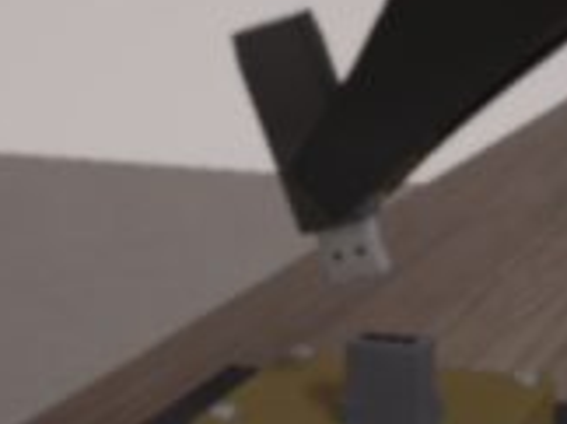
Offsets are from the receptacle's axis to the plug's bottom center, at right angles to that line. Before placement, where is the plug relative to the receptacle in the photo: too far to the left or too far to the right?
It's too far to the left.
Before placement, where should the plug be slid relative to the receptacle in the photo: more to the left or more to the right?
It should be slid more to the right.
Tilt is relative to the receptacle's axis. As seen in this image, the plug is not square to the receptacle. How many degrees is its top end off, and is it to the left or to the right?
18 degrees, to the left
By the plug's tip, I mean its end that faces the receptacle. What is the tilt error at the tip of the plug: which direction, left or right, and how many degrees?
Right, 18°
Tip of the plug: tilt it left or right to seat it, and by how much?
Left by 18°
